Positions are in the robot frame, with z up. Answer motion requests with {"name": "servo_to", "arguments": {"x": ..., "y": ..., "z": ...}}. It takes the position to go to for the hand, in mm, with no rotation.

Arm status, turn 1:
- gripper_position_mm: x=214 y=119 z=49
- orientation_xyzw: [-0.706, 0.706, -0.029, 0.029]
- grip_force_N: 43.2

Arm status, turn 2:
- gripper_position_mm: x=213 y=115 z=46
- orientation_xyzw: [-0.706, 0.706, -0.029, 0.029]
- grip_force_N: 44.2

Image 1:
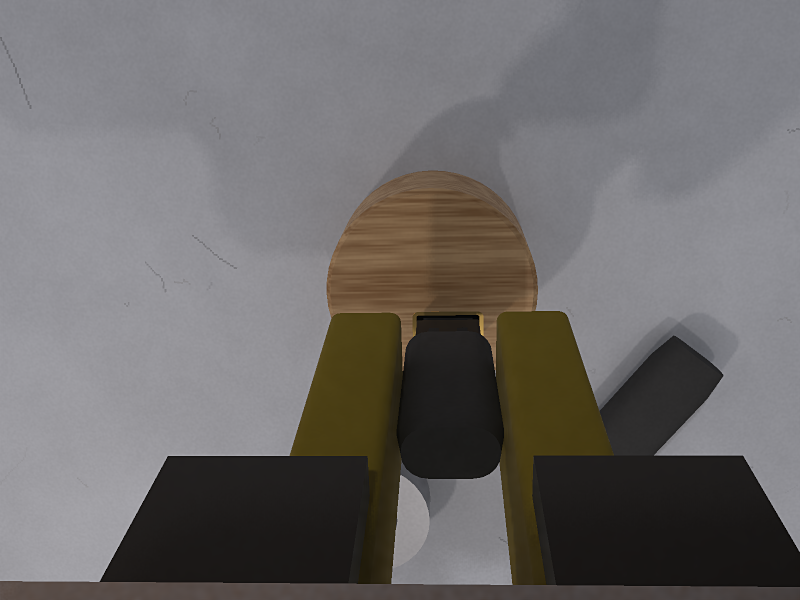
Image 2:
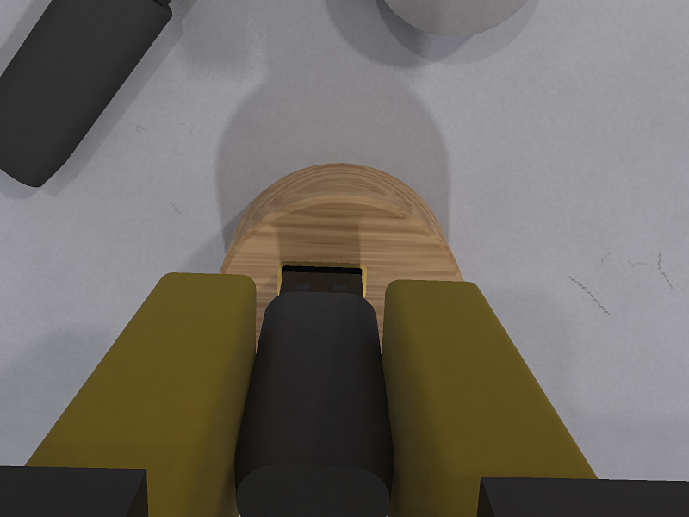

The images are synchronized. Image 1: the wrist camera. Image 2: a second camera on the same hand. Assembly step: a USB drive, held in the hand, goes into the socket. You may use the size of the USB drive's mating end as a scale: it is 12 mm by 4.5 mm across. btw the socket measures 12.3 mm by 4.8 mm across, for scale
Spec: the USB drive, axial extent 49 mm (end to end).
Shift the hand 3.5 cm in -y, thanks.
{"name": "servo_to", "arguments": {"x": 213, "y": 80, "z": 46}}
